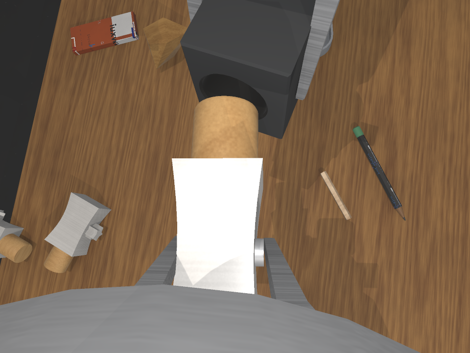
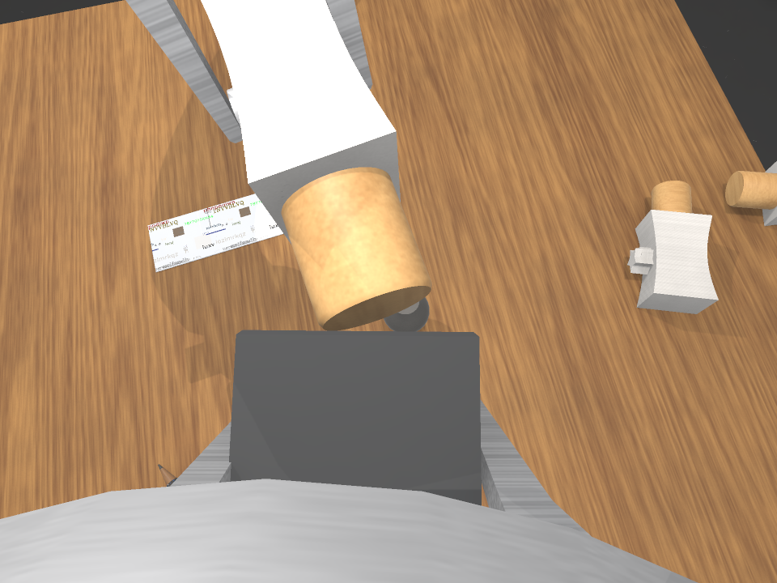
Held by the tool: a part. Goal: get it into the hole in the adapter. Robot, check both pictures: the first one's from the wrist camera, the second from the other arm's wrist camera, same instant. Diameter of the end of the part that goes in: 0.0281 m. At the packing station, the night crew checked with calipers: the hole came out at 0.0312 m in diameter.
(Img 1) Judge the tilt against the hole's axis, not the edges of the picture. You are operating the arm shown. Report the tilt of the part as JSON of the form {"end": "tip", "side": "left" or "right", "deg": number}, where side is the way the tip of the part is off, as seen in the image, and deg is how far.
{"end": "tip", "side": "left", "deg": 21}
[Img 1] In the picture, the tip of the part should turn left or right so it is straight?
right
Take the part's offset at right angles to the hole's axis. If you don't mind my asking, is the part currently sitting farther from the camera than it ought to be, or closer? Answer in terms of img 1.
closer
